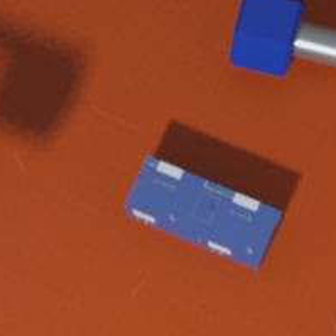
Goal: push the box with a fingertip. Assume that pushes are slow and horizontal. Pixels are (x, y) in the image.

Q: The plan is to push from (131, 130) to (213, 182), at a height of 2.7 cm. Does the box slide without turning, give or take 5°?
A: Yes.
